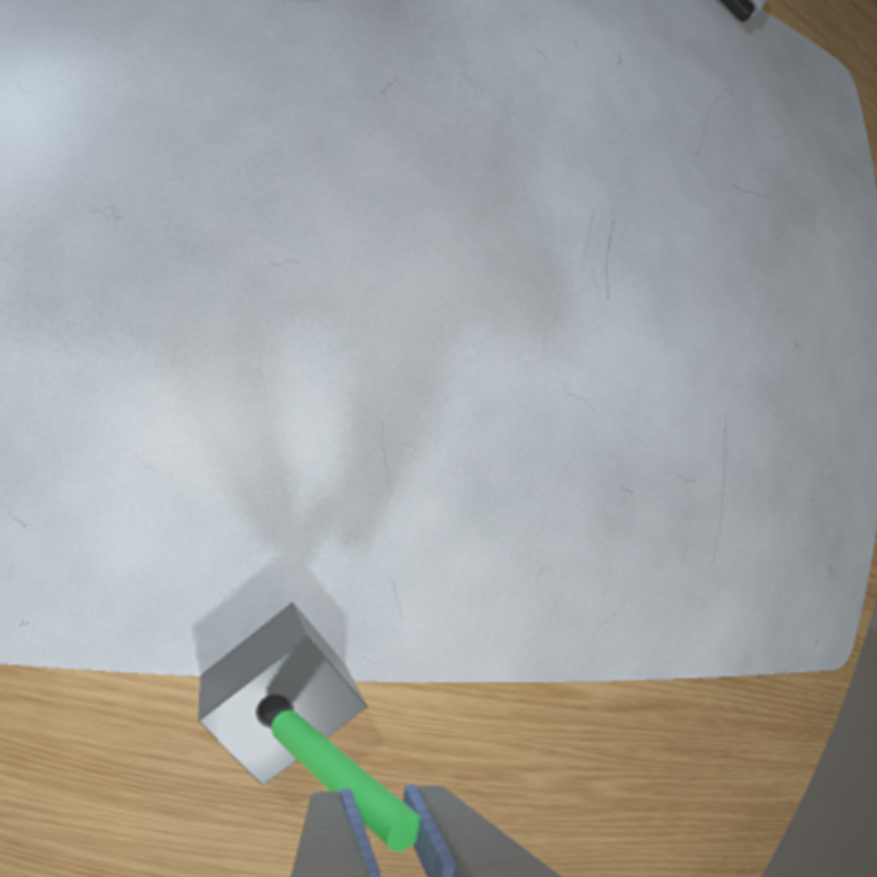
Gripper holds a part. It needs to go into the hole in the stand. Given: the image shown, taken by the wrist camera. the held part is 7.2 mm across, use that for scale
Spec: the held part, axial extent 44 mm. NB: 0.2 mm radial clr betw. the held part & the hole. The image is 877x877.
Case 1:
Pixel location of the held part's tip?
(286, 726)

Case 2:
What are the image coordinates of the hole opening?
(274, 711)

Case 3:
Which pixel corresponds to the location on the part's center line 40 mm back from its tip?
(392, 821)

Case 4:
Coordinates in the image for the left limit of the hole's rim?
(258, 715)

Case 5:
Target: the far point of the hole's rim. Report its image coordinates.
(278, 725)

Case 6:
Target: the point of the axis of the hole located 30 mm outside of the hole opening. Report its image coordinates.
(289, 780)

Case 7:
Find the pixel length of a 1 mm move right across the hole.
4.4

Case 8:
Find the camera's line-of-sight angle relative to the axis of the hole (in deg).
26°

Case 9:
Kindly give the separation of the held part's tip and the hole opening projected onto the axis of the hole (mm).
8 mm

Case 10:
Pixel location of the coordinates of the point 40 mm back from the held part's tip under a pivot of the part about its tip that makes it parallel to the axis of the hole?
(311, 835)

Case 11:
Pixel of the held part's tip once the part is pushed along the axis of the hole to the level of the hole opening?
(282, 709)

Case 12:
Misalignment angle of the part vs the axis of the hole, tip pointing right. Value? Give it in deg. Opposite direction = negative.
-20

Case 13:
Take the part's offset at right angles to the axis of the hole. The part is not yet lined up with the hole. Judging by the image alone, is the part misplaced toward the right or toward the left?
Toward the right
